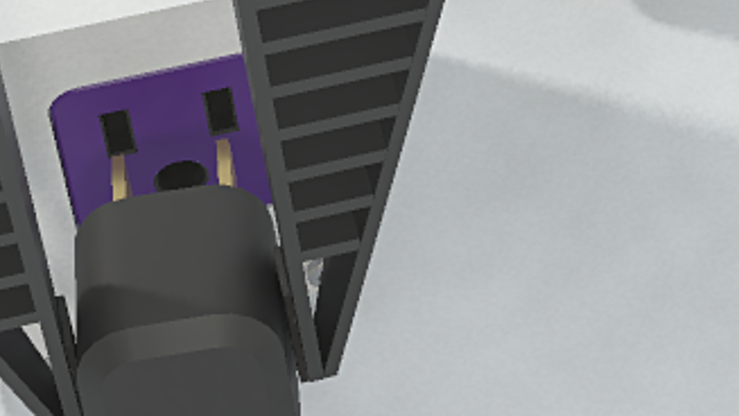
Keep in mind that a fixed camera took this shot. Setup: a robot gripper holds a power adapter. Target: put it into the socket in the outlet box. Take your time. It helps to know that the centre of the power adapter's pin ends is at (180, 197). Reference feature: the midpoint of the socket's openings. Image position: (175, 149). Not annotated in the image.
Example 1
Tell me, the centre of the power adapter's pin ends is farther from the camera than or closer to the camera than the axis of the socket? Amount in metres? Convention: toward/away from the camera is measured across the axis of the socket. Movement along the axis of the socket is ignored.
0.0006 m closer
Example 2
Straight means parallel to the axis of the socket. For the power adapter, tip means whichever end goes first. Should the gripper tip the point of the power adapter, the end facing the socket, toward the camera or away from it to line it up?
Toward the camera
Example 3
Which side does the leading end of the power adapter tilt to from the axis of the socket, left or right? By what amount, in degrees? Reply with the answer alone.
5° right
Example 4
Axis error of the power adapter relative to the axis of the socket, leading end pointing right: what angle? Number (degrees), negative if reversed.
5
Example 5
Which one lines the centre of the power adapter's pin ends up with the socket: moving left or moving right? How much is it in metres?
0.0005 m right
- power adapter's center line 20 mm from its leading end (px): (186, 302)
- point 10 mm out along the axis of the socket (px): (187, 209)
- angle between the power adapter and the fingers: 83°
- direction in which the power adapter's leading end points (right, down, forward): [-0.19, -0.55, 0.82]
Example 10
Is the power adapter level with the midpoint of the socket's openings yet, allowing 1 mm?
no
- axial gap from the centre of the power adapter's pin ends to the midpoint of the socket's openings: 0.0084 m
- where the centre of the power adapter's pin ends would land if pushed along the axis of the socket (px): (170, 147)
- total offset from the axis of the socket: 0.0008 m
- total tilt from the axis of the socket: 13°
